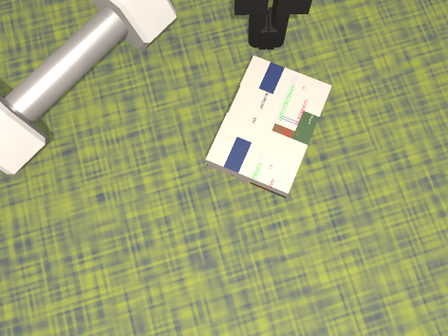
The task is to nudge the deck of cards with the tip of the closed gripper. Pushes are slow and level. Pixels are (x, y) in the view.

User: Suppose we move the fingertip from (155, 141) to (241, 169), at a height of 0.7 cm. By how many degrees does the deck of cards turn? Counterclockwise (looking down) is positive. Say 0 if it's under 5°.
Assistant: 32
